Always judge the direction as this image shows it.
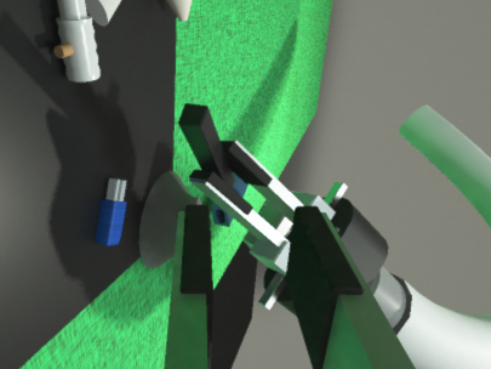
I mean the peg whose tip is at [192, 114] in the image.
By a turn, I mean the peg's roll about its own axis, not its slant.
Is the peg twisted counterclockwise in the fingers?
Yes
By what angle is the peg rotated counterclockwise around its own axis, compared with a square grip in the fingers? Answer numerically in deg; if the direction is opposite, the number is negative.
+19
